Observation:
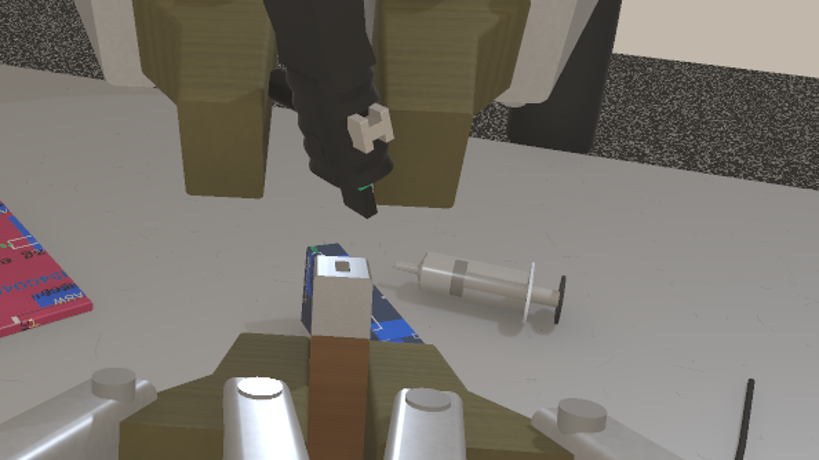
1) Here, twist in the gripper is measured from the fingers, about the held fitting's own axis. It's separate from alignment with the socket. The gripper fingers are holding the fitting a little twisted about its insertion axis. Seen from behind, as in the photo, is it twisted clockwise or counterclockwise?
Counterclockwise
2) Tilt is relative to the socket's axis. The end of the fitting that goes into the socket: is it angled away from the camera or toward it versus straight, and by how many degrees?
Away from the camera, 22°
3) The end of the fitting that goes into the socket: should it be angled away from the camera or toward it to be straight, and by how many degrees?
Toward the camera, 22°
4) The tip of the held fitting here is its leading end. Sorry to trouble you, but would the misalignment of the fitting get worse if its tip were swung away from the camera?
Yes
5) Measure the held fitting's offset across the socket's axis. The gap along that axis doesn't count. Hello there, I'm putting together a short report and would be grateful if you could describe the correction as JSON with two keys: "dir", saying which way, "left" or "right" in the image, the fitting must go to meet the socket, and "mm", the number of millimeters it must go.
{"dir": "left", "mm": 1.8}
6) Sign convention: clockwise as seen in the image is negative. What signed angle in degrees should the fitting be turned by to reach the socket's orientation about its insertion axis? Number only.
-32
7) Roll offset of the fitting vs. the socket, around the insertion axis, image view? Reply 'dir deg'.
ccw 32
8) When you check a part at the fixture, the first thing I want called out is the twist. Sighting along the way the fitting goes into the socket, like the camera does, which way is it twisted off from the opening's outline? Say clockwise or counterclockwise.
counterclockwise
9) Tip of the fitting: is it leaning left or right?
Right.
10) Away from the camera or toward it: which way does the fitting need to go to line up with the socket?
away
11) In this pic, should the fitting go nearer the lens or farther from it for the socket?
Farther
